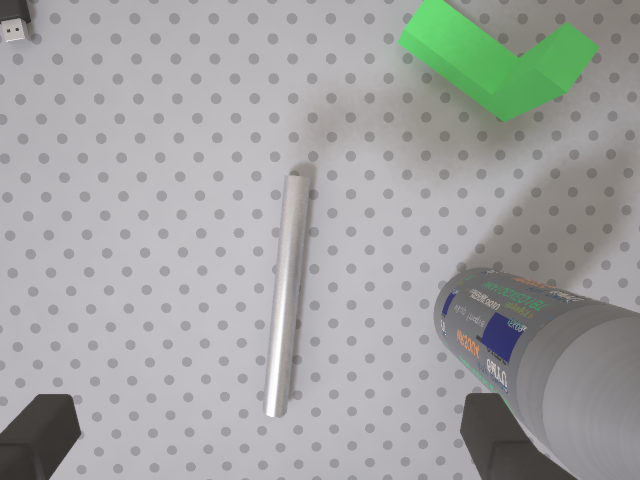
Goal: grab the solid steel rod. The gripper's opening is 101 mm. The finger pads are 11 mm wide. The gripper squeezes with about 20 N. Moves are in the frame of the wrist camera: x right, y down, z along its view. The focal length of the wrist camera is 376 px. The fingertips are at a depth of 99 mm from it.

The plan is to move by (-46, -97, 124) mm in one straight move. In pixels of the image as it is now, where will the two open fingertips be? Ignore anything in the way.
(135, 152) and (306, 154)

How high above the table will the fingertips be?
20 mm

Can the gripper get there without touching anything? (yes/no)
yes

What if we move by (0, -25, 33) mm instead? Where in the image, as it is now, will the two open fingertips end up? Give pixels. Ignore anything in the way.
(139, 299) and (426, 300)

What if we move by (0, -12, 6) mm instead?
(91, 362) and (454, 362)
